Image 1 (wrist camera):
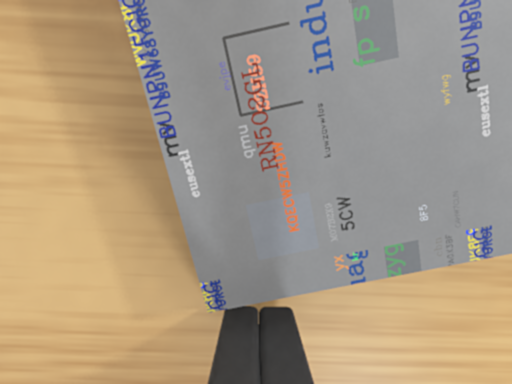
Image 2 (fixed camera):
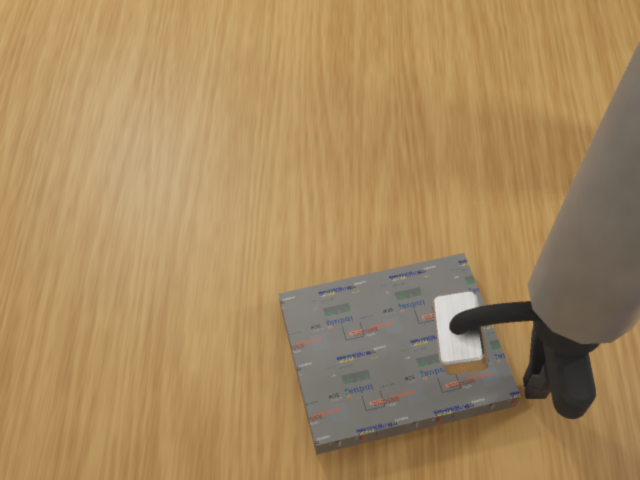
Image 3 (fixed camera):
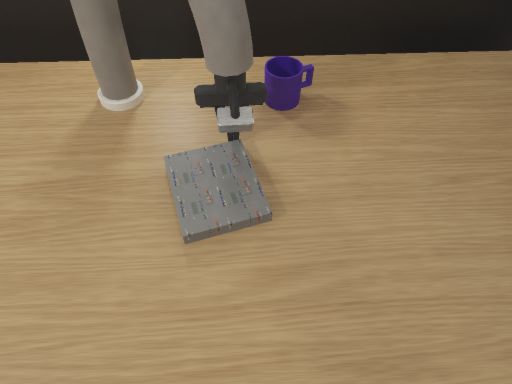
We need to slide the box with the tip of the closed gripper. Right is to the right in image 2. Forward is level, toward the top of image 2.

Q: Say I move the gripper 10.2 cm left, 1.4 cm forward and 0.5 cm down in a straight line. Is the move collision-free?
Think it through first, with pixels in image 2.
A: Path of the gripper's tip: (534, 387) to (409, 375)
Height above the table: 0.8 cm to 0.4 cm
After 0.9 cm, a finger hits the box at (518, 390).
Answer: No
